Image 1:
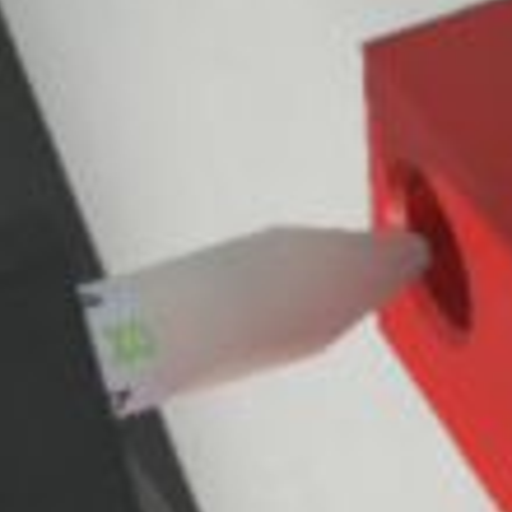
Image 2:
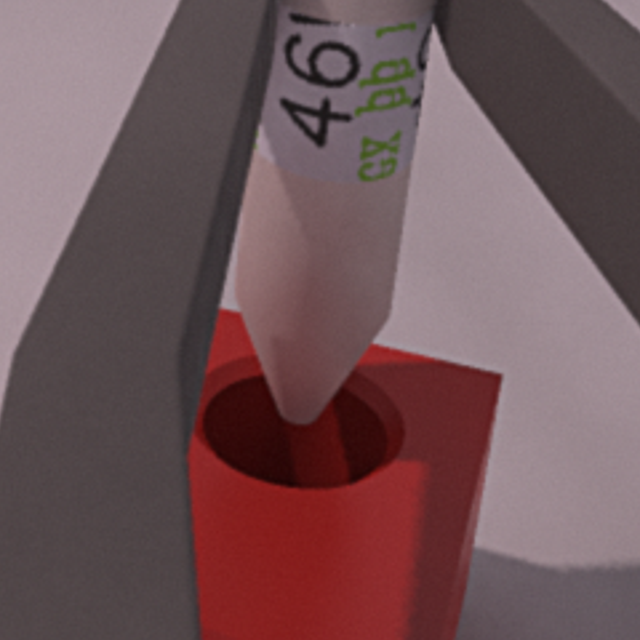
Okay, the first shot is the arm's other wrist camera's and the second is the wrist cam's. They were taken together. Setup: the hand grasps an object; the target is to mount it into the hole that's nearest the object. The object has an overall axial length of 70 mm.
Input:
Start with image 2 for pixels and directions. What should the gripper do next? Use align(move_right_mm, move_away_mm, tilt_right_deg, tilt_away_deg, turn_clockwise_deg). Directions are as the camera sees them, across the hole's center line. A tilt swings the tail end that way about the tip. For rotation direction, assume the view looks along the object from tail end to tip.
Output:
align(-0.2, -0.9, 0, 0, 0)
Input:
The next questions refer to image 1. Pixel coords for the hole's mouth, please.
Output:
(426, 255)
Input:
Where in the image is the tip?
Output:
(422, 250)
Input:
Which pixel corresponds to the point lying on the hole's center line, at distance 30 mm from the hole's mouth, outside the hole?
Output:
(185, 331)
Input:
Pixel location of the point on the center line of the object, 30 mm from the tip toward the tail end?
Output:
(182, 326)
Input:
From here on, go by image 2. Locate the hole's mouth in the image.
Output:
(296, 417)
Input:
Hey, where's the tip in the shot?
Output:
(298, 411)
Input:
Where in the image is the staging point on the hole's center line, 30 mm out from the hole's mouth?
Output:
(322, 187)
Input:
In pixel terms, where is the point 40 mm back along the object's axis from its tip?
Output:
(336, 99)
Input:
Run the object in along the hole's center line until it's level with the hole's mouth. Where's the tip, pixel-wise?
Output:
(298, 413)
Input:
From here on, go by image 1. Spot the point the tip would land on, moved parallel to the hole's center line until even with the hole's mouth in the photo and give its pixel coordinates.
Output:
(423, 250)
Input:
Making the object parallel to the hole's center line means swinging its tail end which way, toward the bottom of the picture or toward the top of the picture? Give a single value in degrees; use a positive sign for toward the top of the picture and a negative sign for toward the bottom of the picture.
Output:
0
